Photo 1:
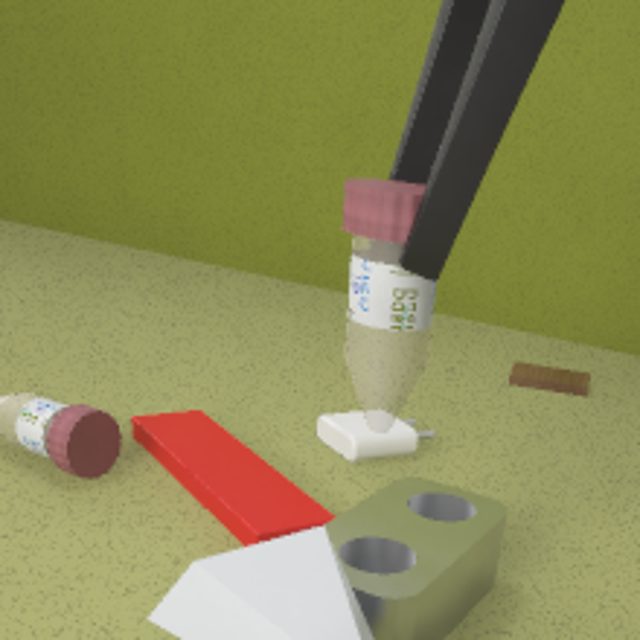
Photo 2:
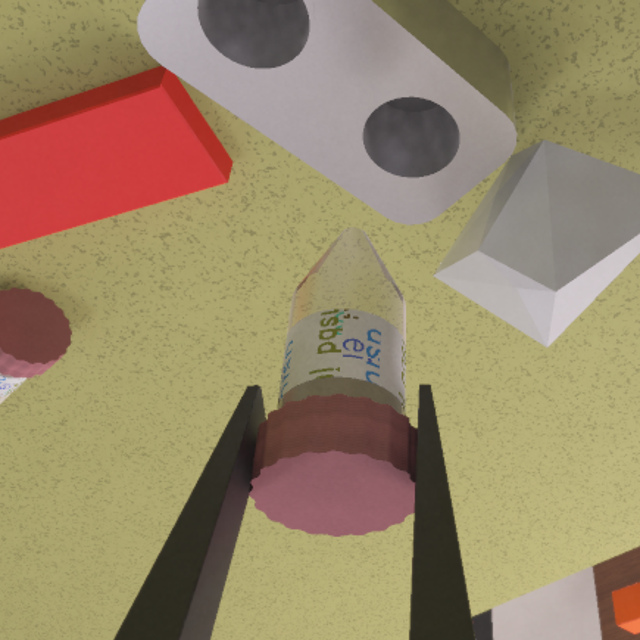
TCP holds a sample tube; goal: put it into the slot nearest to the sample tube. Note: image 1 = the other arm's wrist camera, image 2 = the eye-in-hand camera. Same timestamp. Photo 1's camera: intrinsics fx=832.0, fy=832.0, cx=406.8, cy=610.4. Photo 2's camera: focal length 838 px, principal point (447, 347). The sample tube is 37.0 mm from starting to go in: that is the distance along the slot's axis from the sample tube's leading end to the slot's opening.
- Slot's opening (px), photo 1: (377, 554)
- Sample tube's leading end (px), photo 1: (379, 429)
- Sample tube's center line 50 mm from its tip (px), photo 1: (395, 257)
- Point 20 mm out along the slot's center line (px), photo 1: (383, 497)
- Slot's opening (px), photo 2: (411, 139)
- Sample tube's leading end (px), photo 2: (353, 237)
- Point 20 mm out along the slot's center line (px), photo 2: (410, 189)
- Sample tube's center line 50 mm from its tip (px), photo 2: (341, 416)
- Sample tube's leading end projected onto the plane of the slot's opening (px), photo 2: (362, 138)
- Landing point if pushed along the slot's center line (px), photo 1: (369, 536)

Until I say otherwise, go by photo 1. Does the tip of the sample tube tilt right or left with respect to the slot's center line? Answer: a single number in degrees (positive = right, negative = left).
-0.2

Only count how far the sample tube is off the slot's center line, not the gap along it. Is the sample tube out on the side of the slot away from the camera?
Yes
